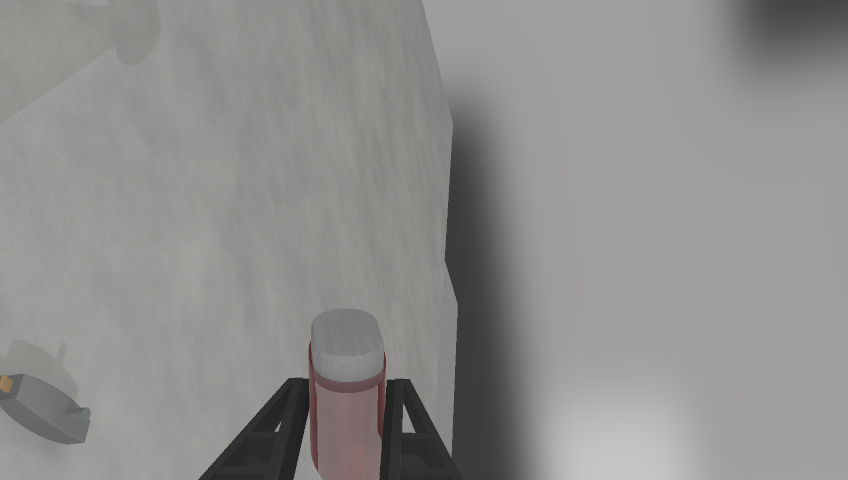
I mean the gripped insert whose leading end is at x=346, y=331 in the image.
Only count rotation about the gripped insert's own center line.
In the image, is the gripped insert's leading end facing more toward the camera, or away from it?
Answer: toward
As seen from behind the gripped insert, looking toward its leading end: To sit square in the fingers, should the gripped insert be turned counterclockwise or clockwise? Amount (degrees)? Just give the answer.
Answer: 11° counterclockwise
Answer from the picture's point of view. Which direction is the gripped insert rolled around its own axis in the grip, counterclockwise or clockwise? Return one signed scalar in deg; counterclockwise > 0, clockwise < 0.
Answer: +11
